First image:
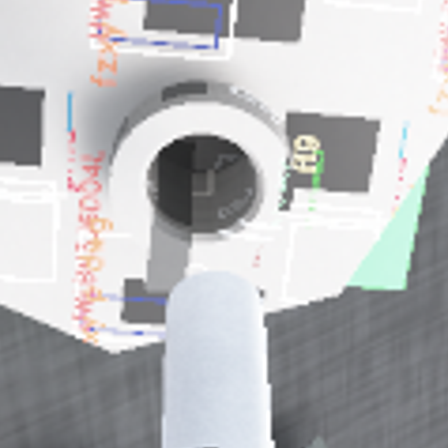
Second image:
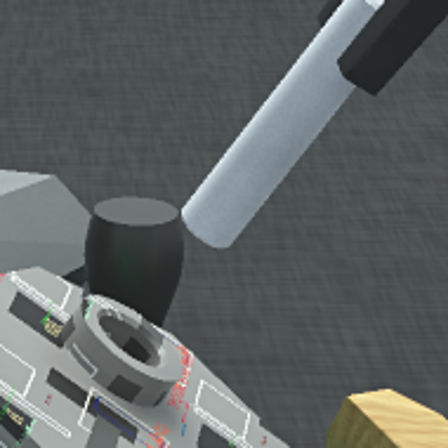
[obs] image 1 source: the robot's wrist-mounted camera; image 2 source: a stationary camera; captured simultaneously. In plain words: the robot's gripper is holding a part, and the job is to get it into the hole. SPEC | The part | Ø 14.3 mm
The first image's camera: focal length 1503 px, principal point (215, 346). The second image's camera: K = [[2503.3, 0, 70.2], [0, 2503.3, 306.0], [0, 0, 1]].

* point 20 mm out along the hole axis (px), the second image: (180, 276)
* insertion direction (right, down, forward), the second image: [-0.57, 0.73, 0.37]
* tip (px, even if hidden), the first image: (214, 307)
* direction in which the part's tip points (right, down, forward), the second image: [-0.57, 0.74, 0.36]
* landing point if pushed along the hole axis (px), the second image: (126, 327)

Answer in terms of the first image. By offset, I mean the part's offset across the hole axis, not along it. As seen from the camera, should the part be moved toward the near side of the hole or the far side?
near

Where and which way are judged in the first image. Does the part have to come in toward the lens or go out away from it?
in
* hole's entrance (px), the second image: (132, 337)
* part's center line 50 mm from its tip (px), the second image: (330, 68)
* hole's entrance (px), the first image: (201, 188)
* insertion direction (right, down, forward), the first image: [-0.01, -0.55, 0.83]
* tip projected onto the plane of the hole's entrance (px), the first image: (212, 206)
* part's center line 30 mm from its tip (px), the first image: (216, 431)
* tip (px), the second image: (202, 231)

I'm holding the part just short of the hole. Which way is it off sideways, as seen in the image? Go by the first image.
Right.

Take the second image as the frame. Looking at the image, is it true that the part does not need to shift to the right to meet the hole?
No
